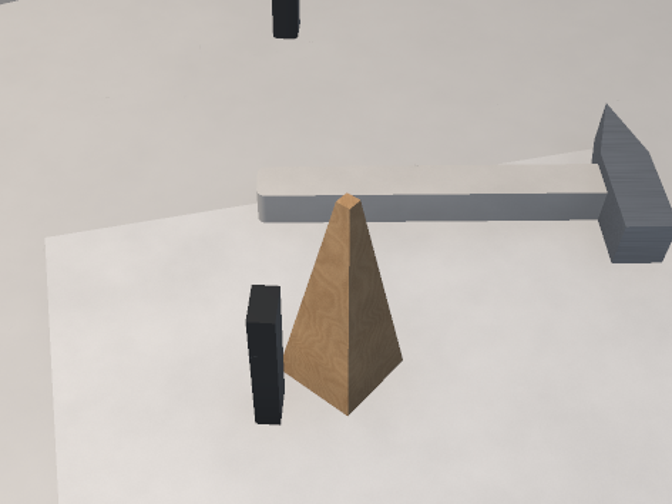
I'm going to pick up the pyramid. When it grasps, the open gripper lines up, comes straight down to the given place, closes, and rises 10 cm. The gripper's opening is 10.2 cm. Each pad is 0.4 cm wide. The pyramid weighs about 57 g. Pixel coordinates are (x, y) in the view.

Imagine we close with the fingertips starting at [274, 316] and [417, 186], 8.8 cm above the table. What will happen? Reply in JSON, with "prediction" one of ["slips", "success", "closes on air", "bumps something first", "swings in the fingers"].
{"prediction": "success"}
